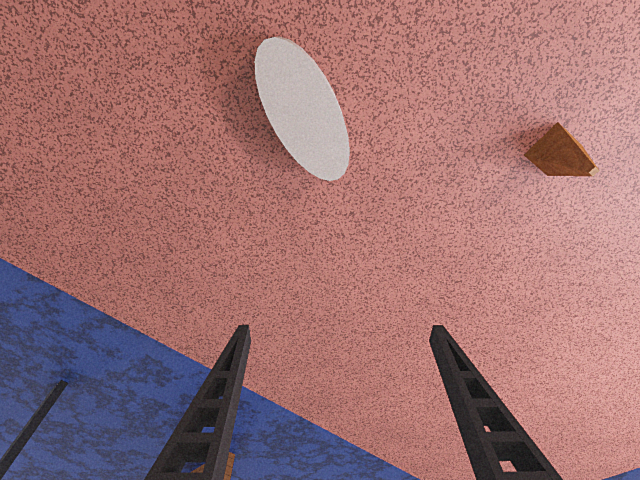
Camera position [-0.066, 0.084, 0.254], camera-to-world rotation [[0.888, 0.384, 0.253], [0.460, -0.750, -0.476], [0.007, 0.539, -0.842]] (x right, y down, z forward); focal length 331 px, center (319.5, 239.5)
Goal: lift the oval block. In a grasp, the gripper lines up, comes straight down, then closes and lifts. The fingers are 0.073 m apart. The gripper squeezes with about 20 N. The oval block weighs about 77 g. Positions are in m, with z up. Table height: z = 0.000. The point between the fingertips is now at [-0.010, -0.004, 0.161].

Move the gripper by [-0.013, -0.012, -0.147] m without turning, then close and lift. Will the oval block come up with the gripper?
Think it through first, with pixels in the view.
Open fingertips: [261, 191] and [354, 192]
Their height above the table: 0.014 m
Way in: clear.
Between the pads: nothing. They close 0.009 m to the side of it.
Answer: No
